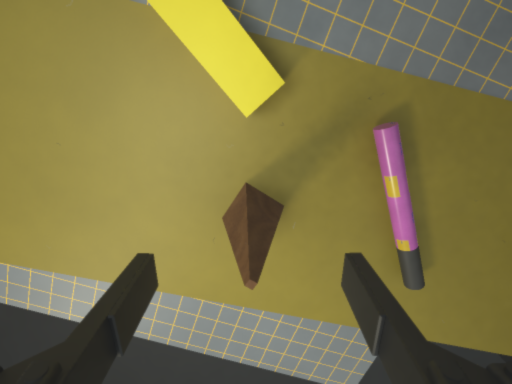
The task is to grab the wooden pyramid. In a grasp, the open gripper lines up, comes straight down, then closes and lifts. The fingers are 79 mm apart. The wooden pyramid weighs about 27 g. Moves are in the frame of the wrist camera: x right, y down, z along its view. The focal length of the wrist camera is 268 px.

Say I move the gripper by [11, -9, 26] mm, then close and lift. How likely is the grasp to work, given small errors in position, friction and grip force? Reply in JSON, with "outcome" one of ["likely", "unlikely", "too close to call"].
{"outcome": "unlikely"}

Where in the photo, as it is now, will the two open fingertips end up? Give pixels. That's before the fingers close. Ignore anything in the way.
[195, 238] and [346, 237]

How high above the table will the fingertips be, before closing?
74 mm

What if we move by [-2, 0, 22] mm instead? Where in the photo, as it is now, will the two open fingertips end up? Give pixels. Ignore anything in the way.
[169, 257] and [325, 256]

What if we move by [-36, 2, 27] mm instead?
[107, 258] and [257, 258]

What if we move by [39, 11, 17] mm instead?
[248, 281] and [410, 280]

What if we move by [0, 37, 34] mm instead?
[179, 318] and [322, 317]
